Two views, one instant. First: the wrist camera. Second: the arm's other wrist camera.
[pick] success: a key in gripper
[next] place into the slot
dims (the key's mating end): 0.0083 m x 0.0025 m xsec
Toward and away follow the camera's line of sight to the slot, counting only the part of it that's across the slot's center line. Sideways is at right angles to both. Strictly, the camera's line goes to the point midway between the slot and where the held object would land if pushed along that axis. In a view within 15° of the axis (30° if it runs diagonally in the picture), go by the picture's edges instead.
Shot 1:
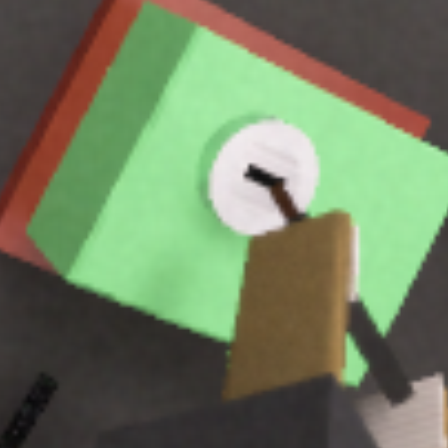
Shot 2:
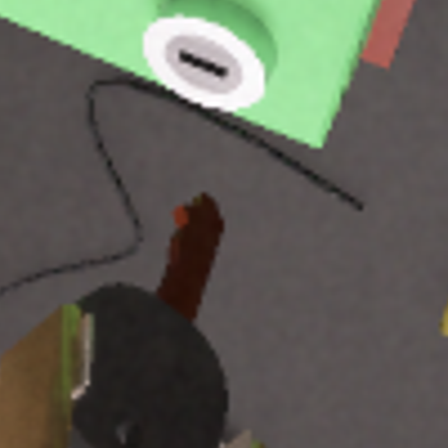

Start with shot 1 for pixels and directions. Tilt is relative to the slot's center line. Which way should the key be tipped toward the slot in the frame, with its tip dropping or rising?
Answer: dropping

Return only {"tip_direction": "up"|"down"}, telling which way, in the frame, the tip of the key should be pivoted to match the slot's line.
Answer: {"tip_direction": "down"}

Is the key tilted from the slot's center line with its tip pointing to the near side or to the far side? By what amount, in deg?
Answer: Far side, 6°

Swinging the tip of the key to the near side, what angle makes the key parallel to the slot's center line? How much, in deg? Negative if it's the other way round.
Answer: +6

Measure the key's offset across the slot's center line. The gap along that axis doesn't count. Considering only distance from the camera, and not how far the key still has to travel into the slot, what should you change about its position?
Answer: Move it farther from the camera

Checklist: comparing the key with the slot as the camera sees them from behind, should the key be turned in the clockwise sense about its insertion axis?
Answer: No

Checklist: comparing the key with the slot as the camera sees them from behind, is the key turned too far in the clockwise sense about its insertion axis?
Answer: Yes
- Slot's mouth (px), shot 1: (265,179)
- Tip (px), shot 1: (280,197)
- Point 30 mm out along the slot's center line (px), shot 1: (346,230)
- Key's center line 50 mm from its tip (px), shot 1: (378,356)
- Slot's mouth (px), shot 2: (203,64)
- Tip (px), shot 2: (204,199)
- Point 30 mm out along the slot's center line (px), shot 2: (127,203)
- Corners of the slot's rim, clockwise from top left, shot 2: (180,49), (228,69), (226,79), (178,59)
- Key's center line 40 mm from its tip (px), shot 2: (134,405)
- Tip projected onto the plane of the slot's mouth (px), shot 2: (260,87)
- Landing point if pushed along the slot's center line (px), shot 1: (220,157)
